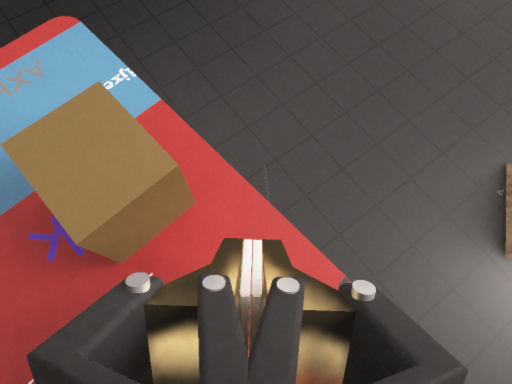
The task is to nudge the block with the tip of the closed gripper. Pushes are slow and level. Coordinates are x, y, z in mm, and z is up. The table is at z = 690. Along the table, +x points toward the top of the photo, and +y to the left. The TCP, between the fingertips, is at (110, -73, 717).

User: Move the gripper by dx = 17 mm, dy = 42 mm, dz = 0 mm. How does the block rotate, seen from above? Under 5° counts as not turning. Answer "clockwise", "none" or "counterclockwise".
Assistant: clockwise
